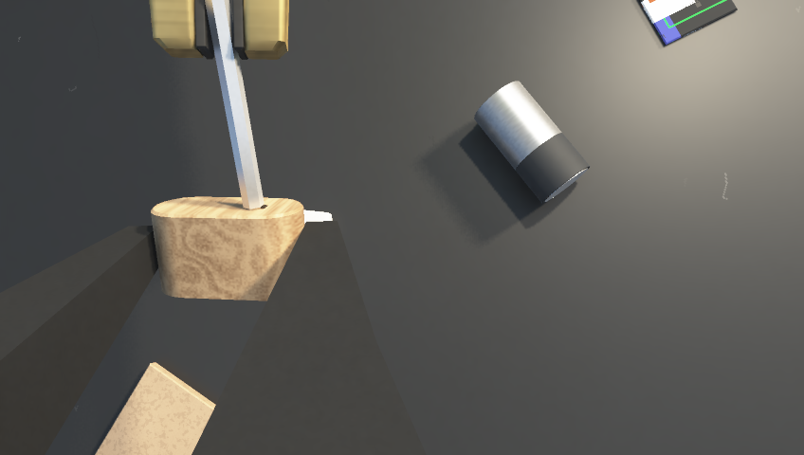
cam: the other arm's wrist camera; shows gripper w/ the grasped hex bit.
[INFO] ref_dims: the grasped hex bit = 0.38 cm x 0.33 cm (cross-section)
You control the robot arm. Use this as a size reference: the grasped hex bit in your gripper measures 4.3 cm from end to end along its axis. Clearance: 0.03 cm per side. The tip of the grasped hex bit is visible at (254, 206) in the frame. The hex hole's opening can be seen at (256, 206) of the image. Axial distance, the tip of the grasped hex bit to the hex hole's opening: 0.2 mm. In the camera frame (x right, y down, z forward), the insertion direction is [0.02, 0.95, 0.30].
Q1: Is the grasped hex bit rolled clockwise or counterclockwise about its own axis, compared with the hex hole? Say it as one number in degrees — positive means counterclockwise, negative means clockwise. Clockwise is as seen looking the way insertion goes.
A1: -2
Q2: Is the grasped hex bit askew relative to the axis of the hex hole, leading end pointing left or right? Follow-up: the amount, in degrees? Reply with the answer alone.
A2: 5° right
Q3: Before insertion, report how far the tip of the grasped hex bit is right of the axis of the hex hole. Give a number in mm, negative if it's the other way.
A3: -0.4
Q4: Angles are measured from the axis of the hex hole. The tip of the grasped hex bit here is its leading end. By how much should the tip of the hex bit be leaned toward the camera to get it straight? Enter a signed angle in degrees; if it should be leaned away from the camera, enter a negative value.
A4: 3°
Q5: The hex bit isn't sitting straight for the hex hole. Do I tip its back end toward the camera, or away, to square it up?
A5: Away
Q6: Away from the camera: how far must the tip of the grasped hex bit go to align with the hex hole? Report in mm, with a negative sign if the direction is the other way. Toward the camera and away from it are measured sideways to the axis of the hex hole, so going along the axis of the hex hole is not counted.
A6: 0.8
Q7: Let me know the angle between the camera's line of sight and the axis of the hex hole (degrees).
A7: 75
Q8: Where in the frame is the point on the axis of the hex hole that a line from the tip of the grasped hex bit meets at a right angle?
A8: (256, 205)
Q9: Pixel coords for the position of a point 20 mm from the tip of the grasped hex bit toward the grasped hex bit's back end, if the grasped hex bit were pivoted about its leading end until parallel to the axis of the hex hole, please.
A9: (244, 95)
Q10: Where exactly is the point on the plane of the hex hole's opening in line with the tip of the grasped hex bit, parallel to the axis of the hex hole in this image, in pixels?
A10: (254, 208)
